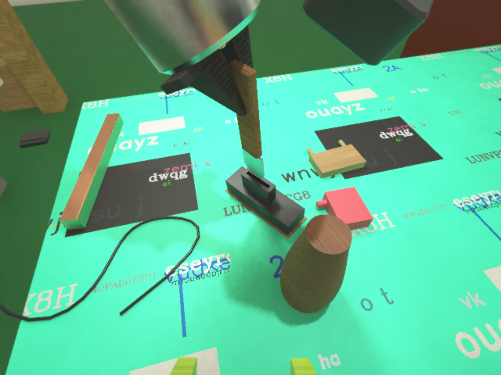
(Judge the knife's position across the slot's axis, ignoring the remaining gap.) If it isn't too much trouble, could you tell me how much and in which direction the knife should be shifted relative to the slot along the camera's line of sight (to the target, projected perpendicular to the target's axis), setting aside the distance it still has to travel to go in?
3 mm toward the camera

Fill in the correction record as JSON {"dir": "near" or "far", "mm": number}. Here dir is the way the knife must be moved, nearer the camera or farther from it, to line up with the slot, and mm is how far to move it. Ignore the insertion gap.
{"dir": "near", "mm": 3}

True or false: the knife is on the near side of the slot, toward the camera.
False

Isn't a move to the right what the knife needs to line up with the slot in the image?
Yes

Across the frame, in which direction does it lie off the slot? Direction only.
left

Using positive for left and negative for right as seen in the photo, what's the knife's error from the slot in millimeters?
+2 mm

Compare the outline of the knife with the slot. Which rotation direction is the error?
Clockwise

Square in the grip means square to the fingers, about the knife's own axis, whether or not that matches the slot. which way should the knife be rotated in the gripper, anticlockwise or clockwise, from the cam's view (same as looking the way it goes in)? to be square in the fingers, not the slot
anticlockwise
